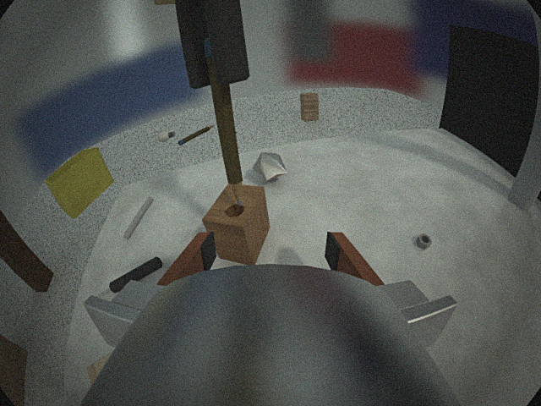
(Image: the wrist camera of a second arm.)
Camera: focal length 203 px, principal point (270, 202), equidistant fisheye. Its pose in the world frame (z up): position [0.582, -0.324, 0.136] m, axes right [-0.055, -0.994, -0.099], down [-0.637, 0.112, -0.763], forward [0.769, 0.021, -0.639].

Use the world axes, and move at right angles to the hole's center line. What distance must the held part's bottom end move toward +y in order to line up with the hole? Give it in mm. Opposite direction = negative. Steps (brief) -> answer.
Move to the right ≈ -4.6 mm, along [0.24, -0.97, 0.00]
Move further from the camera ≈ -0.4 mm, along [0.97, 0.24, 0.00]
y: -4.6 × -0.97 + -0.4 × 0.24 = 4.4 mm
Answer: 4.4
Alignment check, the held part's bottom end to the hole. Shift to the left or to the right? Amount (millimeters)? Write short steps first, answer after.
Lower end at (240, 205), hole at (234, 209)
Gap along the axis ≈ 2.1 mm
Pushed straight in, it lands at (240, 207)
Its miss has a component of 6.5 px to the right
Scale that way ≈ 1.44 px/mm
Offset = 6.5 / 1.44 = 4.5 mm
Answer: left, 4.5 mm
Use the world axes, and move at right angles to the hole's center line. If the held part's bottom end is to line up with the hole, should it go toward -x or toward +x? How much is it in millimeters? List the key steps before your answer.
Move to the right ≈ -4.6 mm, along [0.24, -0.97, 0.00]
Move further from the camera ≈ -0.4 mm, along [0.97, 0.24, 0.00]
x: -4.6 × 0.24 + -0.4 × 0.97 = -1.5 mm
Answer: -x, 1.5 mm
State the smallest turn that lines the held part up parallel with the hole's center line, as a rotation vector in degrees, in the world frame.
[-3, 0, 0]
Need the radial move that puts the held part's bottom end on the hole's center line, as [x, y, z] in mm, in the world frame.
[-1.5, 4.3, 0.0]
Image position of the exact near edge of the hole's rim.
(235, 216)
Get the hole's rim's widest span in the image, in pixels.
19 px
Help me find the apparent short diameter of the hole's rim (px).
12 px
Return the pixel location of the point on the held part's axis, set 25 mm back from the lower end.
(234, 174)
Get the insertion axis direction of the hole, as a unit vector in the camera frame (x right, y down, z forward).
[0.10, 0.76, 0.64]
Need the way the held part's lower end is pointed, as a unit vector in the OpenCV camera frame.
[0.05, 0.77, 0.64]
